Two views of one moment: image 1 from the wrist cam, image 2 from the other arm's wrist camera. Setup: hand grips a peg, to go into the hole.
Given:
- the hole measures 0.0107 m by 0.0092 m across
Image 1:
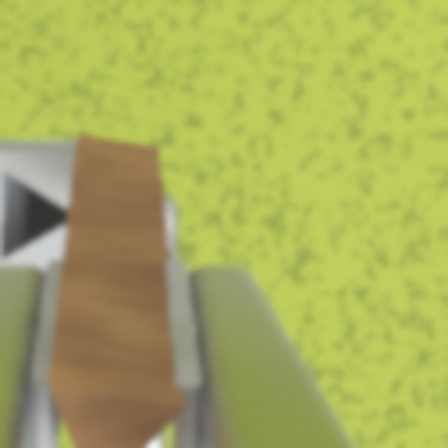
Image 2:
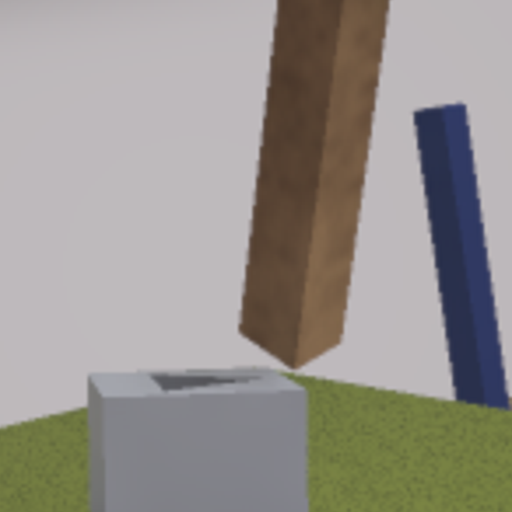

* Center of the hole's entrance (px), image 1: [27, 215]
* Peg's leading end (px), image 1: [113, 163]
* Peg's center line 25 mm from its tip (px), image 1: [112, 231]
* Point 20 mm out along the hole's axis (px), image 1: [0, 223]
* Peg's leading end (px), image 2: [291, 348]
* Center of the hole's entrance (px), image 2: [191, 381]
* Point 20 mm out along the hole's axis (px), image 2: [187, 148]
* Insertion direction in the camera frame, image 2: [0.02, 1.00, 0.06]
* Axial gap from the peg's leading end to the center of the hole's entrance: 2 mm
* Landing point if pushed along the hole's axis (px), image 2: [291, 367]
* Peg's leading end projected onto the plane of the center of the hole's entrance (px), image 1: [115, 163]

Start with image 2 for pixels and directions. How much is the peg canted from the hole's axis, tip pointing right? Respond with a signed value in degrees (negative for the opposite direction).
-7.1

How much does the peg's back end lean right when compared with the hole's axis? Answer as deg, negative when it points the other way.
7.1

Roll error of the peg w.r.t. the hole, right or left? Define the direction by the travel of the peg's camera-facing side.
Right

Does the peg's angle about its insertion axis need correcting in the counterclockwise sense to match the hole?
No.

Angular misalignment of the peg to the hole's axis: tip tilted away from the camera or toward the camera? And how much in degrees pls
14.1° away

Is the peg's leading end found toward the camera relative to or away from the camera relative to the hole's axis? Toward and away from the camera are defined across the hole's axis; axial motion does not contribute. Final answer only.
Away

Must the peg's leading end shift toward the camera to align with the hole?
Yes
